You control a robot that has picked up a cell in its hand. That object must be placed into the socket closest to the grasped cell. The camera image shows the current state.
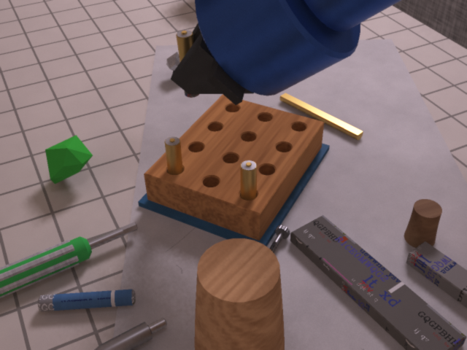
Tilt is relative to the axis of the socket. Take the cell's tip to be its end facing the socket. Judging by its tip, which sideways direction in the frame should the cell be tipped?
Left
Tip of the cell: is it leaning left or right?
Right.
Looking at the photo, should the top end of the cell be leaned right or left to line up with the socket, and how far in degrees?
Right, 3°
